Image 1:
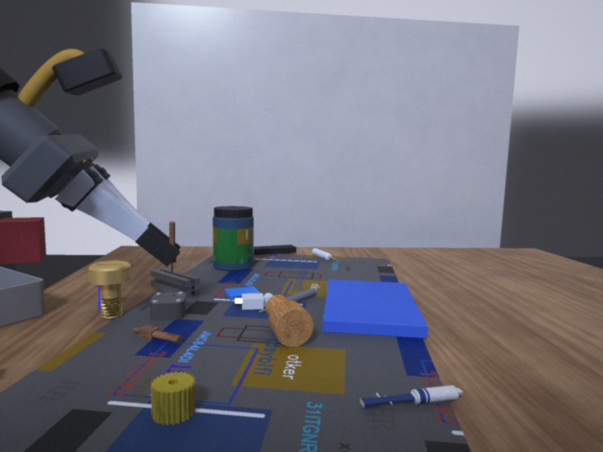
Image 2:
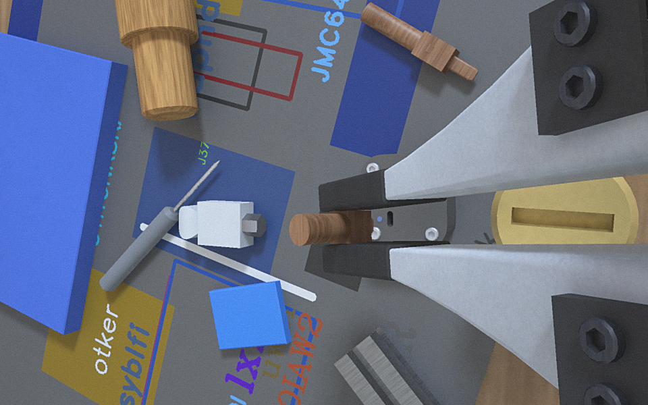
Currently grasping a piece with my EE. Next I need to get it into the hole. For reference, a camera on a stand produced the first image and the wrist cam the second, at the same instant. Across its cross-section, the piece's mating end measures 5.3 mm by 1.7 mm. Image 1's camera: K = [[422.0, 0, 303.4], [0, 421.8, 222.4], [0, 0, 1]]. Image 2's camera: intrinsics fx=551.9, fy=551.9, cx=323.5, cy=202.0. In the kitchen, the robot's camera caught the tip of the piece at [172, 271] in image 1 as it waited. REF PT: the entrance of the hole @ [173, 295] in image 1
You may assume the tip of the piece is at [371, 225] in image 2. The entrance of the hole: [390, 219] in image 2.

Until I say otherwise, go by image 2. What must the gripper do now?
Swing the piece's back end 5° down in the image, pivoting on its tip. Move the piece 1.3 mm away from the camera. Then guide it straight in.
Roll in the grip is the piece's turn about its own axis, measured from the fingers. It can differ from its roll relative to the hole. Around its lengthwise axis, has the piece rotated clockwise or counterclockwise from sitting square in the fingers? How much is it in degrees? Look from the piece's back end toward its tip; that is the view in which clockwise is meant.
Clockwise, 3°
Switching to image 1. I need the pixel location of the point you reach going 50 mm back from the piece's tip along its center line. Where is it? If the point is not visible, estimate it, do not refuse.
[172, 223]
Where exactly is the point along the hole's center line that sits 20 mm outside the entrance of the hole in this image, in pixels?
[173, 276]
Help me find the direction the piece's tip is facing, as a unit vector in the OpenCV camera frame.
[-0.07, 0.98, 0.20]
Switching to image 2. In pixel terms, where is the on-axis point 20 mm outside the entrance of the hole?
[373, 223]
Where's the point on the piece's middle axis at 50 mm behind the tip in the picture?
[302, 229]
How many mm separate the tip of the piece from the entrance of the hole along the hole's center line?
25.4 mm
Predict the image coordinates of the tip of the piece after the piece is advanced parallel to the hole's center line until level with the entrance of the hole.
[393, 219]
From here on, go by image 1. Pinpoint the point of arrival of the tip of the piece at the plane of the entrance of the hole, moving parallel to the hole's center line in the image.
[172, 295]
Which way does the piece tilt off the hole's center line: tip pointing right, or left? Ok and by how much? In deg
Left, 1°
